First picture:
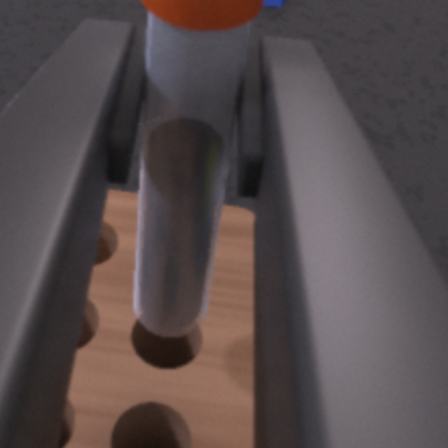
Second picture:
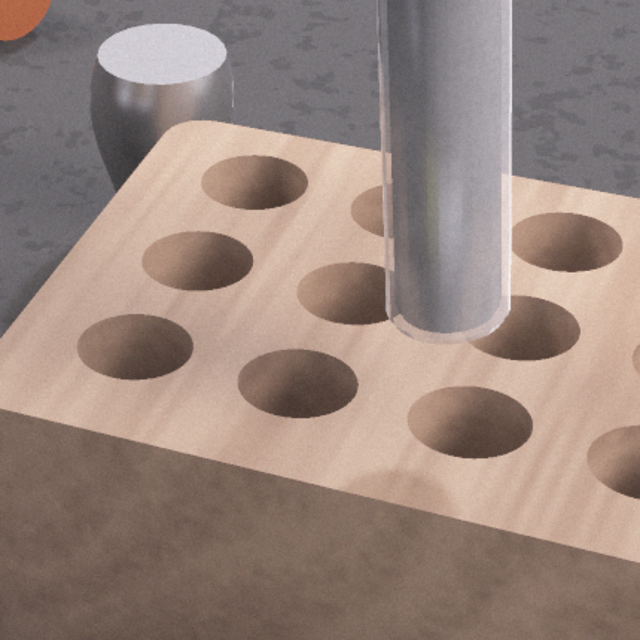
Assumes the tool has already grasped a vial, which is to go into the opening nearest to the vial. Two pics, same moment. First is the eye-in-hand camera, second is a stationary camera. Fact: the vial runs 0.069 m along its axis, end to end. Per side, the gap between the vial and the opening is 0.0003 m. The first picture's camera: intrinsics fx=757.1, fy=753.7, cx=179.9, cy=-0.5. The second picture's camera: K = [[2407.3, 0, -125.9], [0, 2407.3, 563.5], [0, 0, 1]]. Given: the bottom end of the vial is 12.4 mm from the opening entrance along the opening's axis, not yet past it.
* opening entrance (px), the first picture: (166, 336)
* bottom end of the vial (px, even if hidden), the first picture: (170, 306)
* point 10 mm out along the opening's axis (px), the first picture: (170, 299)
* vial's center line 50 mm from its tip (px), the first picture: (193, 78)
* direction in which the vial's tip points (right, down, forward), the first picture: [-0.06, 0.81, 0.58]
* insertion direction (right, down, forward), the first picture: [-0.07, 0.86, 0.50]
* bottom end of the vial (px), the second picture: (448, 314)
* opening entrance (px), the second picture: (469, 421)
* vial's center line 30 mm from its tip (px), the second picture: (444, 38)
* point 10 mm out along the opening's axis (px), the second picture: (478, 340)
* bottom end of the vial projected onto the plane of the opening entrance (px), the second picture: (438, 415)
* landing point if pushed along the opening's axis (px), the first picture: (165, 353)
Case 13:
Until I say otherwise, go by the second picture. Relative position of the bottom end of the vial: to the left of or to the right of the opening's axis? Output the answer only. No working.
left
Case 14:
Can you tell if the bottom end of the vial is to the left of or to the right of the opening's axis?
left
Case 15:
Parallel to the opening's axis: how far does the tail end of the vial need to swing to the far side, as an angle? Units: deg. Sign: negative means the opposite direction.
-1
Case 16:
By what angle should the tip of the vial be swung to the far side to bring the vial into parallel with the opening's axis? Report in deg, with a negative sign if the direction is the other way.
1
